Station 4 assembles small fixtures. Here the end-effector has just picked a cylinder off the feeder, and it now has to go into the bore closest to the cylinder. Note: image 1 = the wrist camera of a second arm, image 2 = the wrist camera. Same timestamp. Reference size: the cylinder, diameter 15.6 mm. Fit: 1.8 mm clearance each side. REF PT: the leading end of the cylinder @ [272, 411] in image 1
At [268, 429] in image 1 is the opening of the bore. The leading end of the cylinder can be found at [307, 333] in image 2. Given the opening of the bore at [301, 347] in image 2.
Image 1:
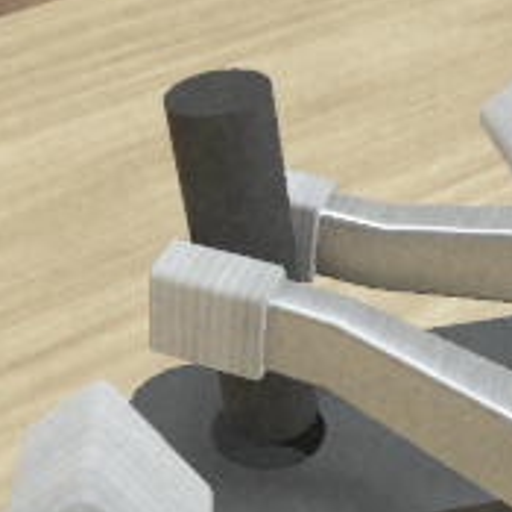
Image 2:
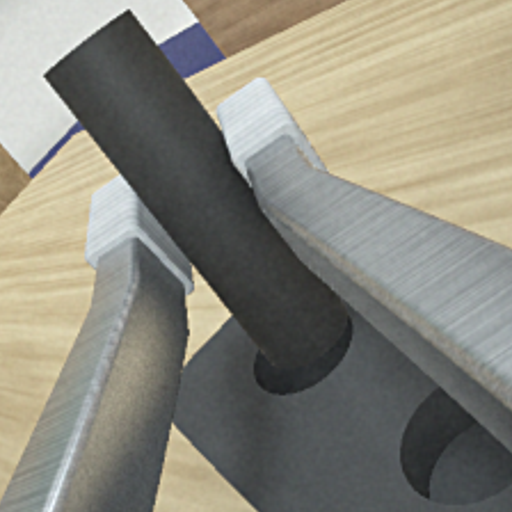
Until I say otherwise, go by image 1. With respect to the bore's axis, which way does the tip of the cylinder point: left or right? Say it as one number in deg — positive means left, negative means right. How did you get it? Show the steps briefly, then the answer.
Tip at [272, 411]
50 mm back along its center line: [226, 143]
If it were straight, that would be at [261, 146]
The difference has a component of 34.6 px left
At about 6.98 px/mm, that's 34.6 / 6.98 = 5.0 mm
Its tail end leans asin(5.0 / 50) = 6° that way, so its tip points right
Answer: -6
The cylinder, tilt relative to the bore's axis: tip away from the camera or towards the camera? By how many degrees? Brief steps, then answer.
If it were straight, the cylinder would be seen about 48° from end-on
It's seen about 51° from end-on
Its tail end leans 51 - 48 = 3° away from the camera, so its tip points towards the camera
Answer: 3 degrees towards
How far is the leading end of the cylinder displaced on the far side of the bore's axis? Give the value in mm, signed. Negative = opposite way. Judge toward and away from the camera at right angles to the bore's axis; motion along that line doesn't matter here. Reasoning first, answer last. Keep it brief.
Image 1: tip at [272, 411], bore at [268, 429]
Image 2: tip at [307, 333], bore at [301, 347]
Let g be the gap along the axis, d the offset away from image 1's camera, and s the offset to the right in image 1
s ≈ 0.7 mm
In image 1 it looks 2.9 mm out along the axis: 0.74 g + 0.67 d = 2.9
In image 2 it looks 2.1 mm across the axis (right is positive): 1.0 d + 0.09 s = 2.1
Solving: g = 2.1 mm, d = 2.0 mm
Answer: 2.0
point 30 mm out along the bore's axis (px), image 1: [262, 282]
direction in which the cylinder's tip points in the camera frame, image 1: [0.16, 0.81, 0.56]
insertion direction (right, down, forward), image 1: [0.07, 0.80, 0.60]
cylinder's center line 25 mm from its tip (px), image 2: [223, 221]
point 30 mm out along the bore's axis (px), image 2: [200, 223]
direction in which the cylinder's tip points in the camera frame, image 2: [0.61, 0.77, 0.17]
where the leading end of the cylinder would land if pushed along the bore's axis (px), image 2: [312, 341]
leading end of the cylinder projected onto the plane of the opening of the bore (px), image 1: [272, 421]
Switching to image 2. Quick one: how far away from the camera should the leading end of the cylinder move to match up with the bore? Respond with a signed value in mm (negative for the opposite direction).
0.5
